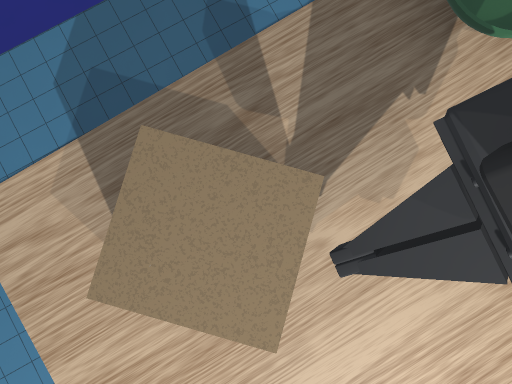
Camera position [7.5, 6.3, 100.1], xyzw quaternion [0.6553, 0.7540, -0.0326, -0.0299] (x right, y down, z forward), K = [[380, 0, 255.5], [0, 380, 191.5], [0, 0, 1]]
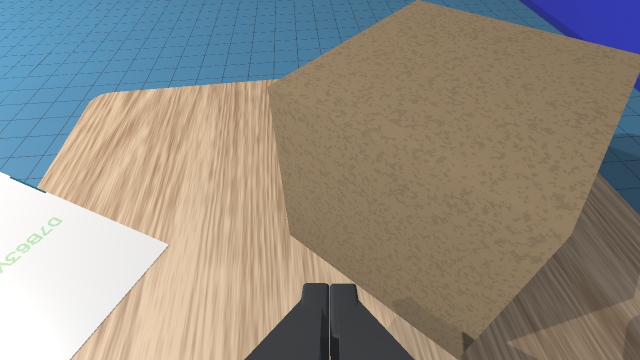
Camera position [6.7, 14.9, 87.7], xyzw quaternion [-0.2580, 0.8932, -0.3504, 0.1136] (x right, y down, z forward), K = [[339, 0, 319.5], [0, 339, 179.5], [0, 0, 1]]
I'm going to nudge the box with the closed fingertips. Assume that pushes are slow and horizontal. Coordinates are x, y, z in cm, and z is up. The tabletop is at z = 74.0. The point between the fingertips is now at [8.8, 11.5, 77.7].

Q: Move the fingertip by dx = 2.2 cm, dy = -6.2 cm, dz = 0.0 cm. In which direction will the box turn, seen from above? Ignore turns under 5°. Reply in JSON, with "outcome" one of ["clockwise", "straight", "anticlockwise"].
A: {"outcome": "clockwise"}
